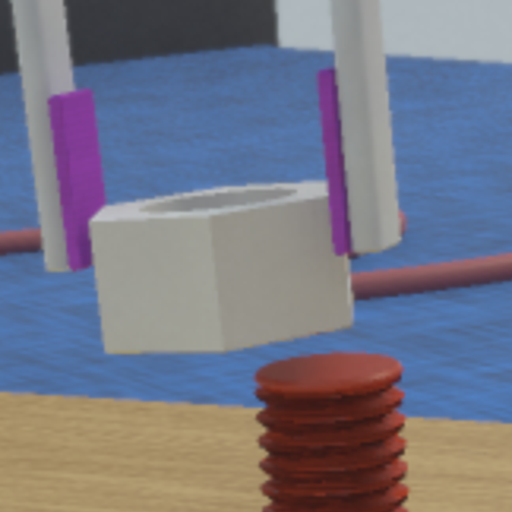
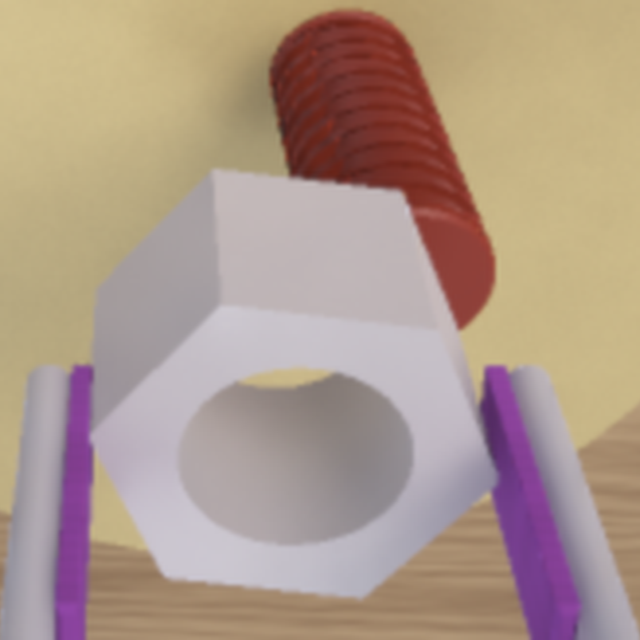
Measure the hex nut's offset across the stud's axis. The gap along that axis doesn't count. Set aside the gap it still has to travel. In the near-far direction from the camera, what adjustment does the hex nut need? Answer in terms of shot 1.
Move it nearer the camera.

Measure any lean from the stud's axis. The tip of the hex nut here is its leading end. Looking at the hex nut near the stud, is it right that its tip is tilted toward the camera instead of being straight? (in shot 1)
Yes

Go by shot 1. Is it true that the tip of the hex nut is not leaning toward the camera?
No

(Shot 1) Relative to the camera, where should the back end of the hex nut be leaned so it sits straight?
Toward the camera

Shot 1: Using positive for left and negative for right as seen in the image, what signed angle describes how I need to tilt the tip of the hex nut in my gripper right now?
2°

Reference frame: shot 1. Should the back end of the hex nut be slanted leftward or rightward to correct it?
It should be slanted rightward.

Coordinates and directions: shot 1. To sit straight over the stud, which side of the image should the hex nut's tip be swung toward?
Left

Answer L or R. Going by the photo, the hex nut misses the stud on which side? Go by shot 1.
L
